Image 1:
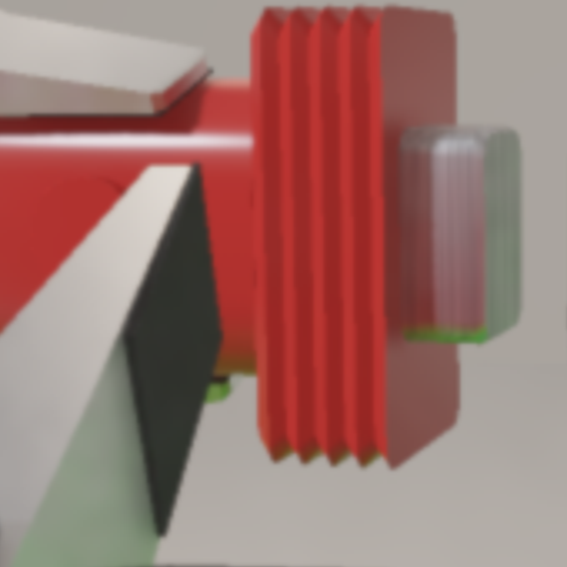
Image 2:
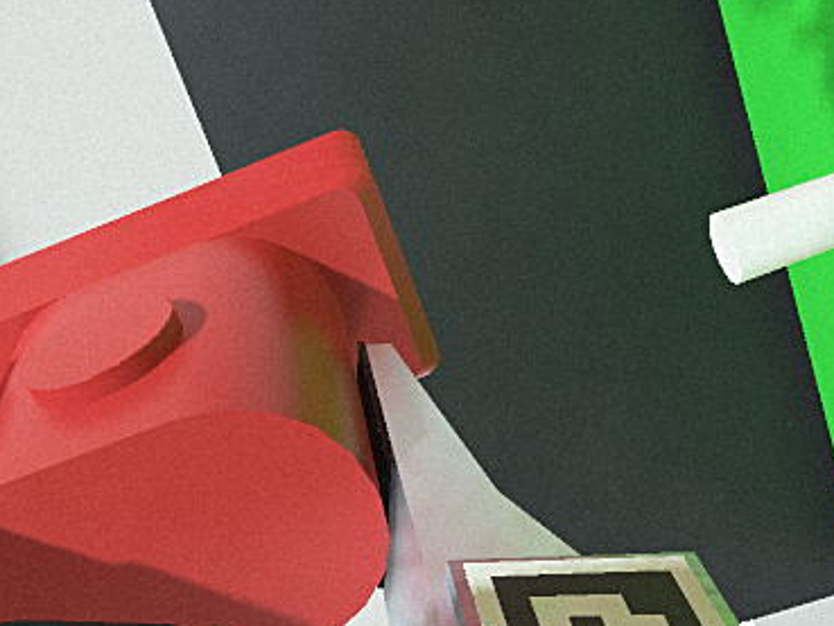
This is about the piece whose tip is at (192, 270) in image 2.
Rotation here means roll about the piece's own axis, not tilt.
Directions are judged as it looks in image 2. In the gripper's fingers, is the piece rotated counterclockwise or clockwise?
Counterclockwise

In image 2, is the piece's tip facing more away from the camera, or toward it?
Away
